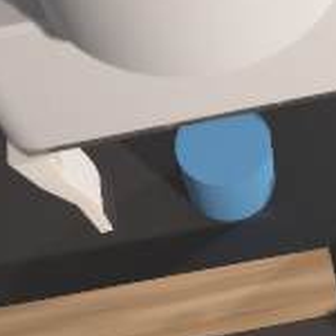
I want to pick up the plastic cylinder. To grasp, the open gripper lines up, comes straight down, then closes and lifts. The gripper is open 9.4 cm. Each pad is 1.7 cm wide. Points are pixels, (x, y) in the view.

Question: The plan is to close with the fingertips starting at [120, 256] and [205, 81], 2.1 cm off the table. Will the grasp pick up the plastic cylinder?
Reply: No
